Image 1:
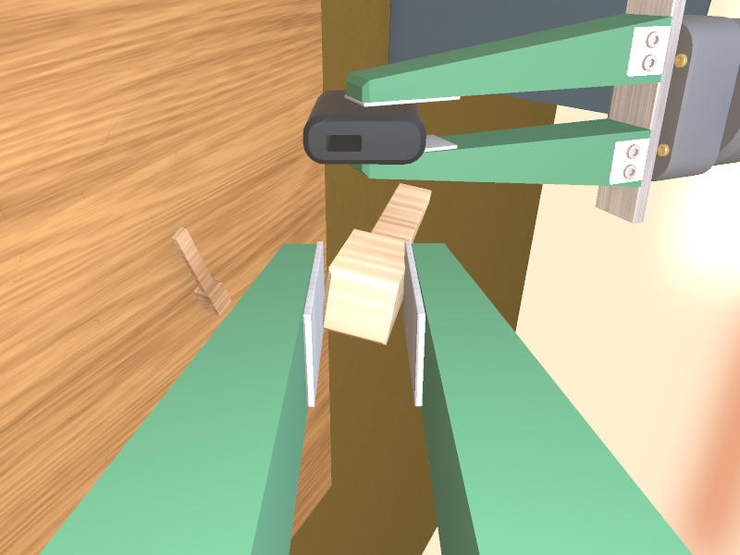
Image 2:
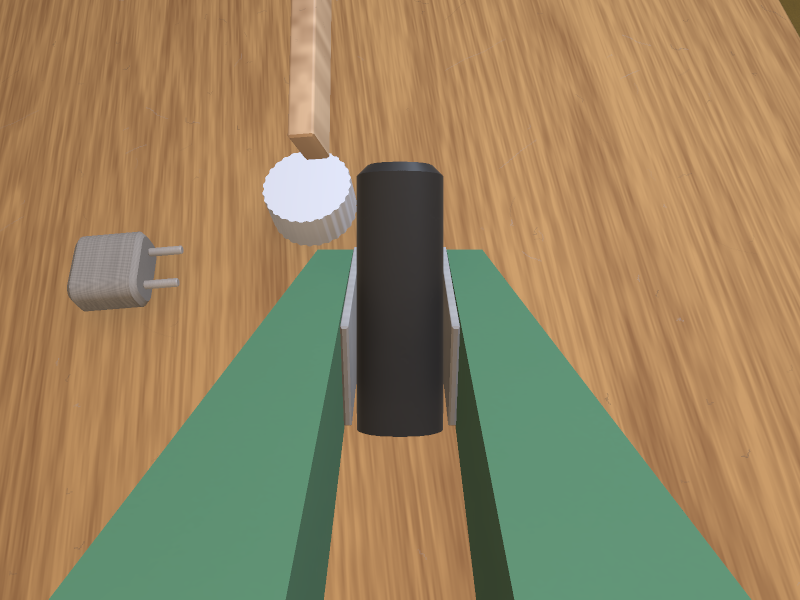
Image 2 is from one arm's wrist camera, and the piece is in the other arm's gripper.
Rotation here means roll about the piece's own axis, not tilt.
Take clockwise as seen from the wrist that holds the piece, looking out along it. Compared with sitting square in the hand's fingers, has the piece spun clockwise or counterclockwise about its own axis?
Clockwise
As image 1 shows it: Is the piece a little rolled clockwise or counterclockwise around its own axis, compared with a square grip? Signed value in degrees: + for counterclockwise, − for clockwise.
-9
